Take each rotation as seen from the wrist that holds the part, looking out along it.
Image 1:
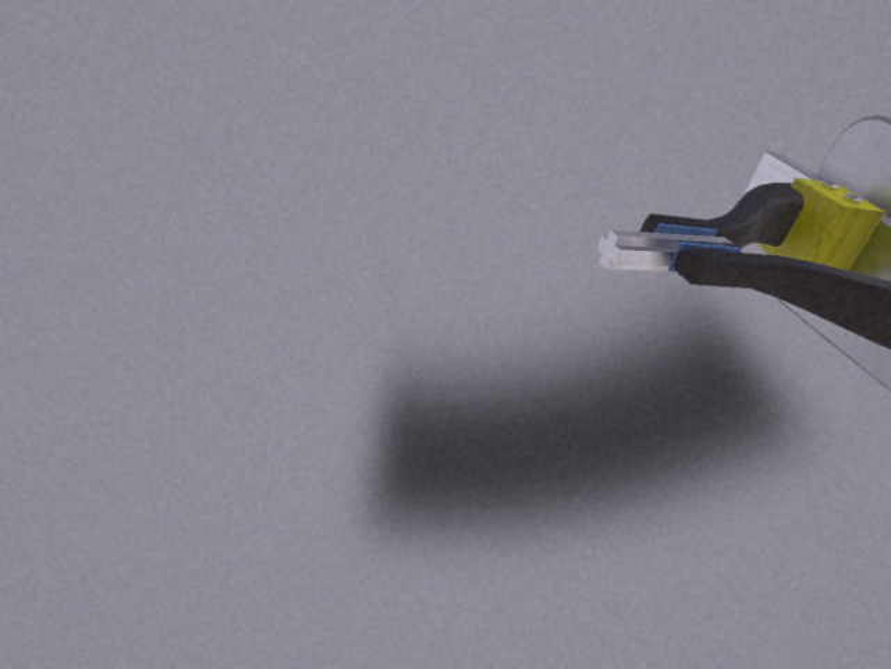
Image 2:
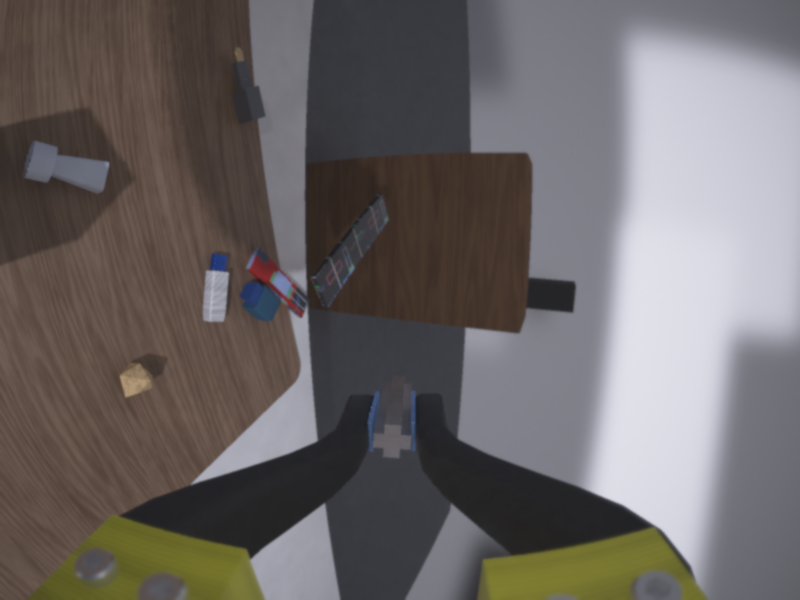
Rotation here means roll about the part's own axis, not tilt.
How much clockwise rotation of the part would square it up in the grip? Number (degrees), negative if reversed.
-5
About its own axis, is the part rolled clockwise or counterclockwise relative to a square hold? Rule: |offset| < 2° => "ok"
clockwise
